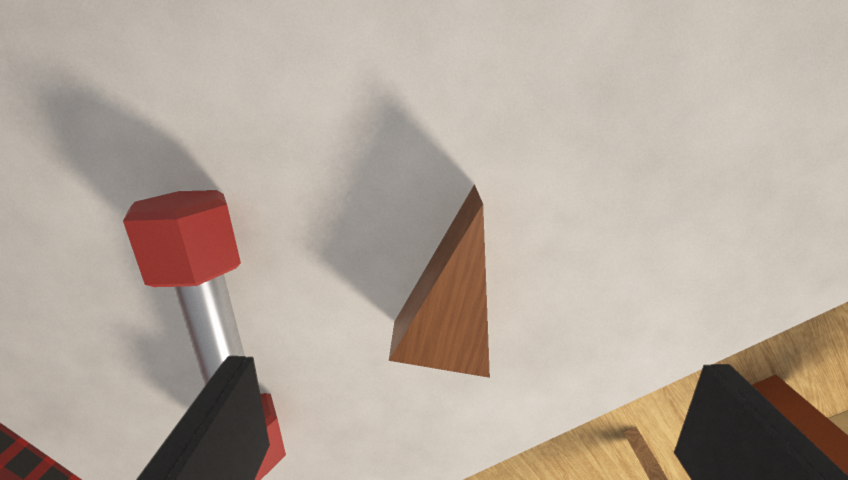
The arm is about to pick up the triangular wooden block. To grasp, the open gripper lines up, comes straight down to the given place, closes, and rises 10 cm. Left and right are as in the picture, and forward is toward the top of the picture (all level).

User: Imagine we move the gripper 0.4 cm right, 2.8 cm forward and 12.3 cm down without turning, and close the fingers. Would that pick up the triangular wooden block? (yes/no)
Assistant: no

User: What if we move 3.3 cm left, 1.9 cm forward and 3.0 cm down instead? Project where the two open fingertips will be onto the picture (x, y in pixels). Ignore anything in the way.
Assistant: (168, 257) and (505, 262)

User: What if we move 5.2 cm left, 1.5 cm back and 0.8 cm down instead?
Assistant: (71, 425) and (431, 432)

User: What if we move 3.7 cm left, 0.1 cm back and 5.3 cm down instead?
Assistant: (216, 282) and (476, 286)

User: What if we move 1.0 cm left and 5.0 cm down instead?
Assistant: (291, 286) and (560, 290)

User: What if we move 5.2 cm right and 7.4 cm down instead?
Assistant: (474, 256) and (706, 259)

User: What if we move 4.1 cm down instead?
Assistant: (315, 300) and (604, 304)

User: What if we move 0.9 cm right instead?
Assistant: (308, 403) and (733, 410)
